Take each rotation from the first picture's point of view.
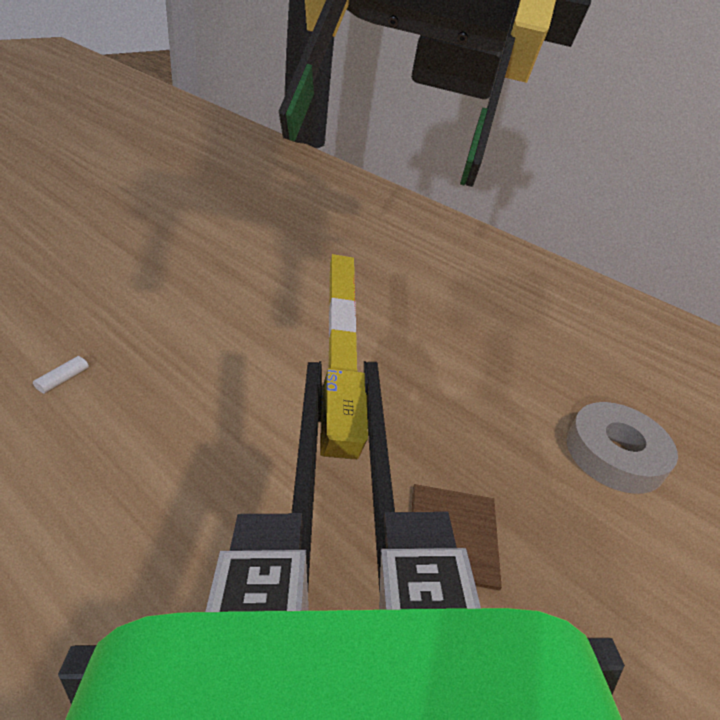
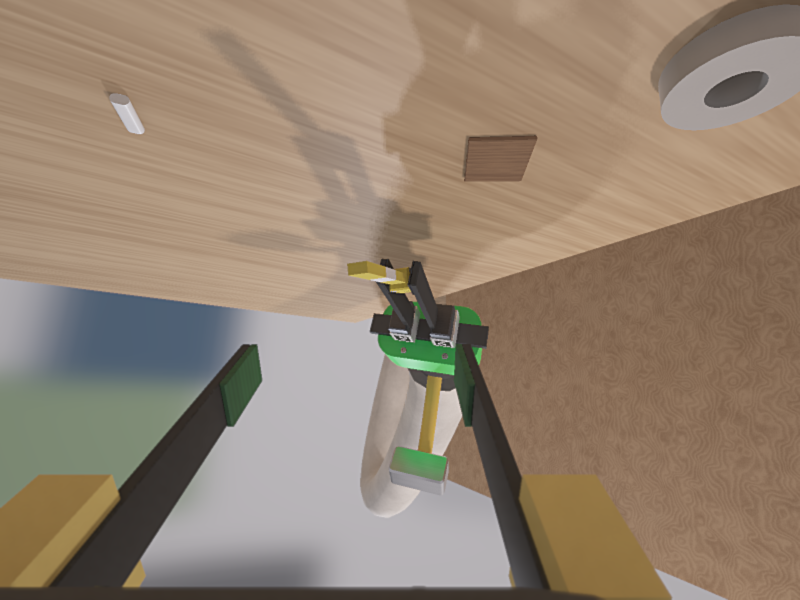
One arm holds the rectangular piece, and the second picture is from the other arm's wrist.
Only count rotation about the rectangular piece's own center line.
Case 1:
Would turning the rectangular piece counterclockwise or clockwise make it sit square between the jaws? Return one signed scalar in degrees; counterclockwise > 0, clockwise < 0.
12
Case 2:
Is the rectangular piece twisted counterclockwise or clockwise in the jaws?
clockwise
